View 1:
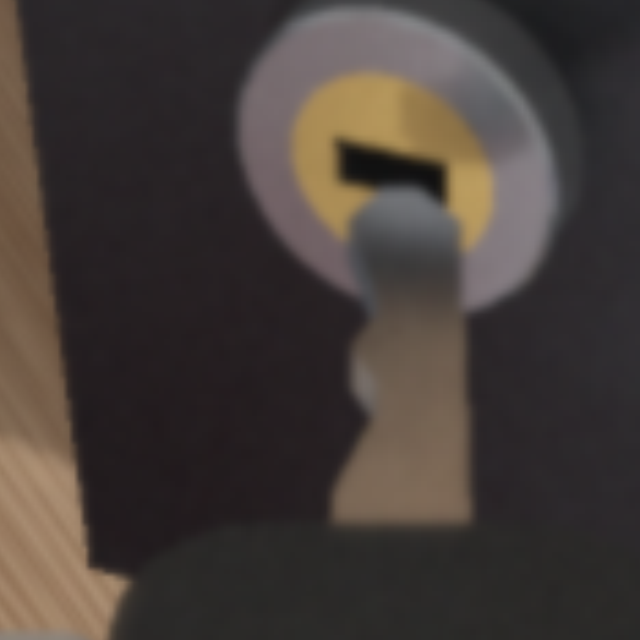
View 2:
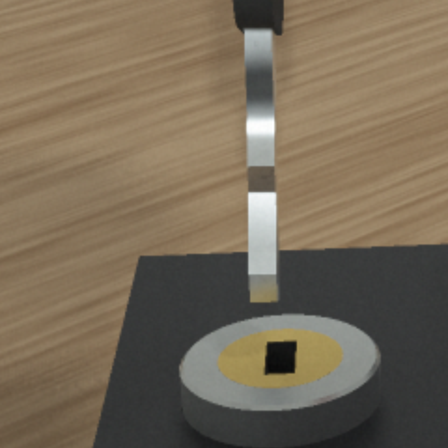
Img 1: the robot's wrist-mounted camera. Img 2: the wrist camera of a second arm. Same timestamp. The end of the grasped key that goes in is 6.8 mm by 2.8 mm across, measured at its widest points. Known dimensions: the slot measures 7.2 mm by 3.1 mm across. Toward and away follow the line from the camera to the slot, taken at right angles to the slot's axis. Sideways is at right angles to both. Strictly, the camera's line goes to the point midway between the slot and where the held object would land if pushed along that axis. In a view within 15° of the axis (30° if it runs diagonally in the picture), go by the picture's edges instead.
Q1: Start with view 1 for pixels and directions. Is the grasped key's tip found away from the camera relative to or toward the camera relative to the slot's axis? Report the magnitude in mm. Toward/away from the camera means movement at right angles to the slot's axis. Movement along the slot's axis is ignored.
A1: toward, 3 mm
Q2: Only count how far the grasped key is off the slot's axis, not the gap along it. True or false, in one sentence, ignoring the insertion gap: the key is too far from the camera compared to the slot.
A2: False, it is not too far from the camera.
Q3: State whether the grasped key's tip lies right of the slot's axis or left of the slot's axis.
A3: right
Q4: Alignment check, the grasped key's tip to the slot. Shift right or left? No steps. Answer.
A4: left
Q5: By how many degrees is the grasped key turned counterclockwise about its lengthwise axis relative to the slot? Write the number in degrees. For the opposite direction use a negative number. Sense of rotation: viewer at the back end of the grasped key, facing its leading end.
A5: 0
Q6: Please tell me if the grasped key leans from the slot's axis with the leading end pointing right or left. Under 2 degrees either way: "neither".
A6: left
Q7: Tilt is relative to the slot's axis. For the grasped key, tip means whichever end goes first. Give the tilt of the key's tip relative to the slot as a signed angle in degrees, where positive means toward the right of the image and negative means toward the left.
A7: -20°
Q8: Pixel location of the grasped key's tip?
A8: (399, 209)
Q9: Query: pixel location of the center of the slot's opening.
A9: (391, 172)
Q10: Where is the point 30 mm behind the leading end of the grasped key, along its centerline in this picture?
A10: (399, 574)
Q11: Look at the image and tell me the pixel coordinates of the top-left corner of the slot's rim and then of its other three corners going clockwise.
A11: (335, 136), (448, 162), (448, 208), (336, 181)
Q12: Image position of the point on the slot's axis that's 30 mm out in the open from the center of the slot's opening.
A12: (163, 478)
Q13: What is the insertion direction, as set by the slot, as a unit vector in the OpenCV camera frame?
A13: [0.39, -0.67, 0.63]
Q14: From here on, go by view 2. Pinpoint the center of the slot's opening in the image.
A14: (280, 357)
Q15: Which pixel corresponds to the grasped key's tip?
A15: (264, 301)
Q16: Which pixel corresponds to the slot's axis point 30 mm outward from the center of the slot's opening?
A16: (265, 88)
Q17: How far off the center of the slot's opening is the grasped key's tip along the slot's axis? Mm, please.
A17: 5 mm
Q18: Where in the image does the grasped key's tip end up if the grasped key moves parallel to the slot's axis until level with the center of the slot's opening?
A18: (267, 346)
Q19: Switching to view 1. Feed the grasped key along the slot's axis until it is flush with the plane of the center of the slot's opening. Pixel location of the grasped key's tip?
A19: (434, 160)
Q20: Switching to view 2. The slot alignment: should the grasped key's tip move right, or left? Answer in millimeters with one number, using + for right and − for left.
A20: +1
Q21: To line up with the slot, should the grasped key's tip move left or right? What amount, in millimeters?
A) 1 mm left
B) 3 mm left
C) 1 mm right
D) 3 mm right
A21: C
